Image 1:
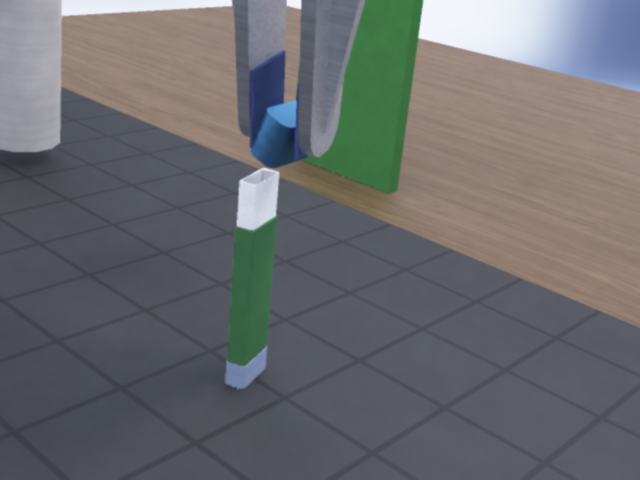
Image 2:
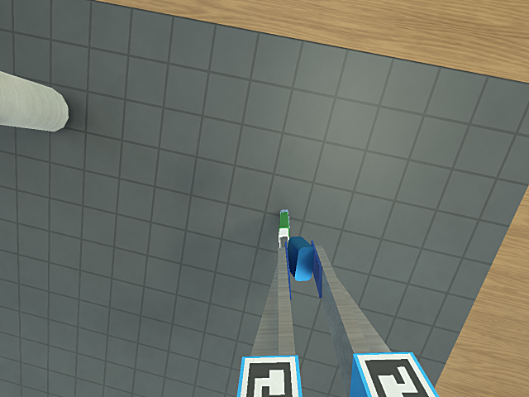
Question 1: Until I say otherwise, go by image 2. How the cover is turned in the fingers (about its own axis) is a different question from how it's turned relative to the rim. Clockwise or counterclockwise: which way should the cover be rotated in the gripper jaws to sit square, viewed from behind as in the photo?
Counterclockwise
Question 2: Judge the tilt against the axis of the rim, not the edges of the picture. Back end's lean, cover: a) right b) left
a
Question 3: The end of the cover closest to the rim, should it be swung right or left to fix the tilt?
It should be swung right.
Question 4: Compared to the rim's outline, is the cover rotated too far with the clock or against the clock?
with
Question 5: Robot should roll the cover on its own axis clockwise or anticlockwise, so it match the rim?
anticlockwise
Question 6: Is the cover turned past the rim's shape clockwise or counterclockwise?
clockwise
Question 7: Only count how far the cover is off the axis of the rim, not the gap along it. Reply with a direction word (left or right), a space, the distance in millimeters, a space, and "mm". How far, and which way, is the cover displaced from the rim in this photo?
right 7 mm
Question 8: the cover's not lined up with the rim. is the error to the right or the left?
to the right
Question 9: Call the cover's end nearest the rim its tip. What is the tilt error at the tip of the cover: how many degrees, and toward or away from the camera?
4° toward the camera
